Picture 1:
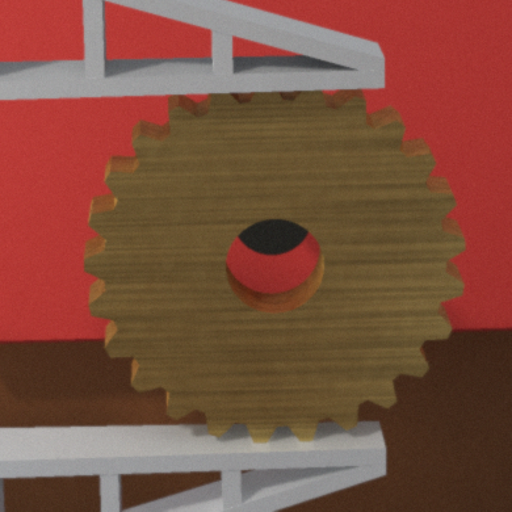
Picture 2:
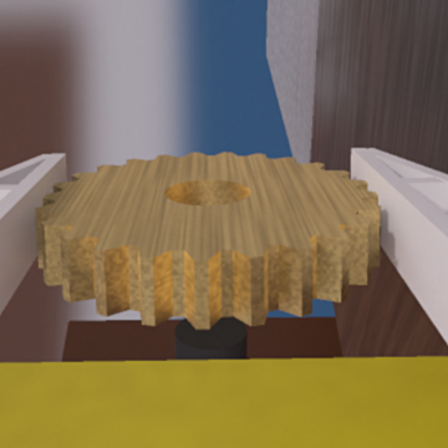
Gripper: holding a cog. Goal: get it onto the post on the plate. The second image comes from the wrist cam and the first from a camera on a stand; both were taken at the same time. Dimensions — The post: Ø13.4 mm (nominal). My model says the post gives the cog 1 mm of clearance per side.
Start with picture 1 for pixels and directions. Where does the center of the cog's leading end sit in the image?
[271, 247]

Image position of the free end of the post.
[272, 217]

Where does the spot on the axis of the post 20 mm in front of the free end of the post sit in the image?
[278, 253]

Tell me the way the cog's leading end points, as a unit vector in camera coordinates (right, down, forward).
[0.00, -0.24, 0.97]

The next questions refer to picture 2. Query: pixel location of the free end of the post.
[210, 330]

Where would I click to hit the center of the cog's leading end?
[208, 243]

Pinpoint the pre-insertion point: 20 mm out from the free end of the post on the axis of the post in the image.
[208, 226]

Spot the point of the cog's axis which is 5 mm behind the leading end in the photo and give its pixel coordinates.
[208, 217]

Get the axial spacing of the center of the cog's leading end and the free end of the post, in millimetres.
17.1 mm

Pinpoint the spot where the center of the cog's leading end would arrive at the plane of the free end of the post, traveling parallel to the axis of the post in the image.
[210, 332]

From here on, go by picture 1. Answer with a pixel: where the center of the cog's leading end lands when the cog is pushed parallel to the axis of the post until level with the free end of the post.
[267, 217]

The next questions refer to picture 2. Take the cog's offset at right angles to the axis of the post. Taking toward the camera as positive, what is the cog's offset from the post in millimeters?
0.9 mm

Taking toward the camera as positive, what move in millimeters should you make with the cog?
-0.9 mm

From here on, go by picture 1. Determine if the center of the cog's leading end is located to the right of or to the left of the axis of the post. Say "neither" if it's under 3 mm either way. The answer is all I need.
neither

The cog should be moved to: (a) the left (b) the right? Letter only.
b
